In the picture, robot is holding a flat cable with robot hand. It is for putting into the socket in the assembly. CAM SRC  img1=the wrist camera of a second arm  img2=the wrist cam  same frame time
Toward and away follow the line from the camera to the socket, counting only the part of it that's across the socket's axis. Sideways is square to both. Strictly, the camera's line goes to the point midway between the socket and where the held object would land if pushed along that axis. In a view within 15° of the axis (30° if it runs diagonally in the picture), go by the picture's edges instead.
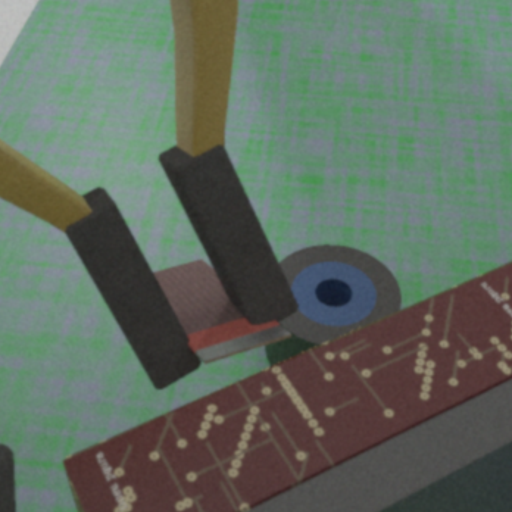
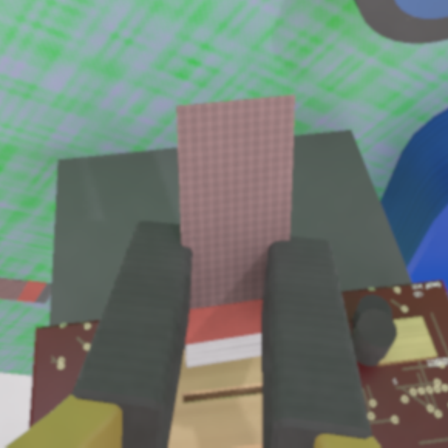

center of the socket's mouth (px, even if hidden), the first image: (277, 392)
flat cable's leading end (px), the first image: (248, 348)
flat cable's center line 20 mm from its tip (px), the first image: (203, 304)
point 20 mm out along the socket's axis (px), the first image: (215, 299)
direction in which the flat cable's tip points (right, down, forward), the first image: [0.39, 0.30, -0.87]
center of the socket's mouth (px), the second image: (231, 392)
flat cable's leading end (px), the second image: (236, 358)
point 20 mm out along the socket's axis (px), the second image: (236, 344)
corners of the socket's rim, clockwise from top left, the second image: (182, 395), (279, 382), (280, 389), (183, 402)
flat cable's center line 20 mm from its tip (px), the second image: (236, 240)
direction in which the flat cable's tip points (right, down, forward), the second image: [0.03, 0.94, 0.34]
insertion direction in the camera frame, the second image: [0.03, 0.70, 0.72]
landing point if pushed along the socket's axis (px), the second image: (234, 380)
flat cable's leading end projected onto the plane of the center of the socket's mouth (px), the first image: (281, 397)
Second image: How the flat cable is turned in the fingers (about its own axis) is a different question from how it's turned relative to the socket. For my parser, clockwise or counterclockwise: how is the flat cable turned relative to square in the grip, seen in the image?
counterclockwise
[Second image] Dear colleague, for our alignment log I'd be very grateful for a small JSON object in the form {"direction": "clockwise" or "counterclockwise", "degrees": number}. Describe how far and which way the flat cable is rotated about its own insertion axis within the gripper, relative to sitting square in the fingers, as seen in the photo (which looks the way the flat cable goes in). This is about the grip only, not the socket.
{"direction": "counterclockwise", "degrees": 17}
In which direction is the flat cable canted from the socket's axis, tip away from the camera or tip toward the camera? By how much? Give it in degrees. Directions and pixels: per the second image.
toward, 25 deg
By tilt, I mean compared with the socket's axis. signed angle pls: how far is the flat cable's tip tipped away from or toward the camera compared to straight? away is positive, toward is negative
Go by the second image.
-25°
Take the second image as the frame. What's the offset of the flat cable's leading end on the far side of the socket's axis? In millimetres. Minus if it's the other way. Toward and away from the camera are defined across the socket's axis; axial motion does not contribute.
2
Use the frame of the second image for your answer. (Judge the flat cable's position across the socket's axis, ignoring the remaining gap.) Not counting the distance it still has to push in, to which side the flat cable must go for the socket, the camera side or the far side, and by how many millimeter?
To the camera side, 2 mm.
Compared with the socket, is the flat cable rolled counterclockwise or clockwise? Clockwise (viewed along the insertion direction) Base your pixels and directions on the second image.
counterclockwise
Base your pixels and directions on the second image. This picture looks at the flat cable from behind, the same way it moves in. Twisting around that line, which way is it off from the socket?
Counterclockwise.
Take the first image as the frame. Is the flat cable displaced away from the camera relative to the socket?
Yes
